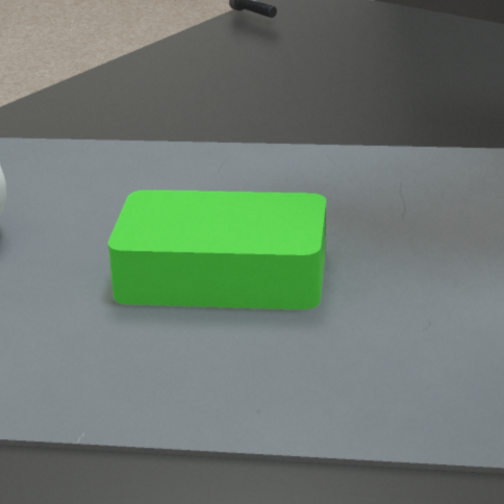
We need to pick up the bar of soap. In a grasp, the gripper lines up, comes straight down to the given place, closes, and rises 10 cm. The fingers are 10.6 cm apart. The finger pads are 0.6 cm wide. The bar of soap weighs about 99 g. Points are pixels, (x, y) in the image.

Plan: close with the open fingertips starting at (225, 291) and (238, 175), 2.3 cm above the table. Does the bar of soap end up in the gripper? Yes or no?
Yes
